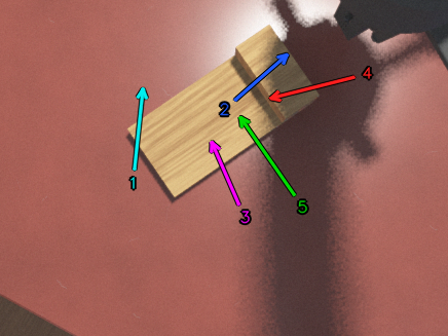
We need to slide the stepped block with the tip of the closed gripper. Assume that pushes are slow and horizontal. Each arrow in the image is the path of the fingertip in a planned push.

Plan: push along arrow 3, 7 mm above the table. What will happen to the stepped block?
It slides, and turns clockwise by about 20° (seen from above).

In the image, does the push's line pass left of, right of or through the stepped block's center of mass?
Left of it

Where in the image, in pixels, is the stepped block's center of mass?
[234, 106]

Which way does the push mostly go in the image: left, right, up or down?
up
